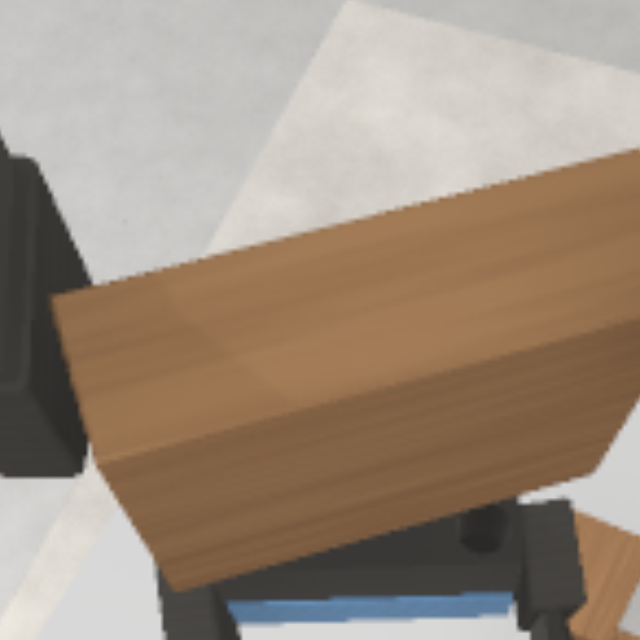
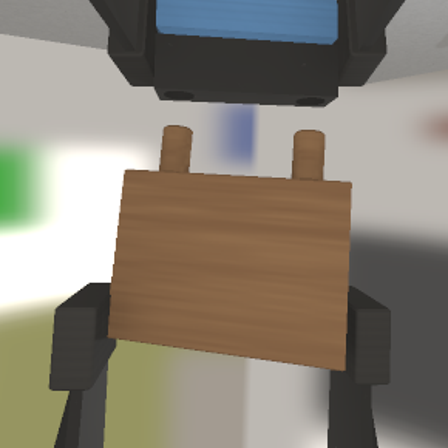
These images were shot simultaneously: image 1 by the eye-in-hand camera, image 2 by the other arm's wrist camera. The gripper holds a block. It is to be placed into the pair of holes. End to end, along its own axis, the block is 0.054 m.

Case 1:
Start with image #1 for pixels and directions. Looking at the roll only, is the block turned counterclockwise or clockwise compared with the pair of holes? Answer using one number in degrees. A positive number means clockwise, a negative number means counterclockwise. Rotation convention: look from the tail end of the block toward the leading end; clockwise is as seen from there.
-16
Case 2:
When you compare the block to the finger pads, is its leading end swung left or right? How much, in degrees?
Left, 2°
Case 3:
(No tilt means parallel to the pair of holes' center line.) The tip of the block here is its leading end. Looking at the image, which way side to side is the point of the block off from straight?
Left
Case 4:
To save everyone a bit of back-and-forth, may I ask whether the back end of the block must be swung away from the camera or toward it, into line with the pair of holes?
Away
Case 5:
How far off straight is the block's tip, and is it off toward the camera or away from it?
3°, away from the camera
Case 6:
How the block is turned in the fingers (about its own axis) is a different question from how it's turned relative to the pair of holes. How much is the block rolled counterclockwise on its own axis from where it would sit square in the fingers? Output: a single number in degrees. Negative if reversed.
16
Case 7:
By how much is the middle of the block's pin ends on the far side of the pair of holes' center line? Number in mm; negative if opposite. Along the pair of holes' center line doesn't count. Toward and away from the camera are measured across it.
-0.7
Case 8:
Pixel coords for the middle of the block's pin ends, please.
[368, 511]
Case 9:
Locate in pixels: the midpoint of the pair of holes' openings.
[364, 531]
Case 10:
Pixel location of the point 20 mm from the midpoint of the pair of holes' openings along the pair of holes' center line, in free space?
[356, 472]
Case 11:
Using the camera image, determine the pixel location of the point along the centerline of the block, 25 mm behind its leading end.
[371, 435]
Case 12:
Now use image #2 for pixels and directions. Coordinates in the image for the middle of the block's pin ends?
[242, 130]
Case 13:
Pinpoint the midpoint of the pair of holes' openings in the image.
[246, 98]
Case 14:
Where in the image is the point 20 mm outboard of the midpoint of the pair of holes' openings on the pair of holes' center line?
[244, 172]
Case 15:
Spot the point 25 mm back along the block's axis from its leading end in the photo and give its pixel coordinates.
[234, 225]
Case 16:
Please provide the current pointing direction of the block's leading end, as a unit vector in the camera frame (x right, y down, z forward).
[0.07, -0.99, 0.13]
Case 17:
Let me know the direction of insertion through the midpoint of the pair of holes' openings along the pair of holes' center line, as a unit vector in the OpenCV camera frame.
[0.02, -1.00, 0.07]
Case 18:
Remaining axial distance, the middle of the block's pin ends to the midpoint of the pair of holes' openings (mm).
8.8 mm
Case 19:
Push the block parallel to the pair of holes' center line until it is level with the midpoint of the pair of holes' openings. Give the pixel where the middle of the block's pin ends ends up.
[242, 97]
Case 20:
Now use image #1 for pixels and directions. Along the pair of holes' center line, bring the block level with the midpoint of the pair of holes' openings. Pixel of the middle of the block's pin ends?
[370, 534]
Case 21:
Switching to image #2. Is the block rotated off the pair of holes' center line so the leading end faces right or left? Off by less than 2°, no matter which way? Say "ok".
Right
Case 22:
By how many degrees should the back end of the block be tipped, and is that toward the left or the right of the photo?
3°, toward the right.
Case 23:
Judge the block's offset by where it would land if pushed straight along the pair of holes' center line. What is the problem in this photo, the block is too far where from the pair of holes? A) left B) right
A
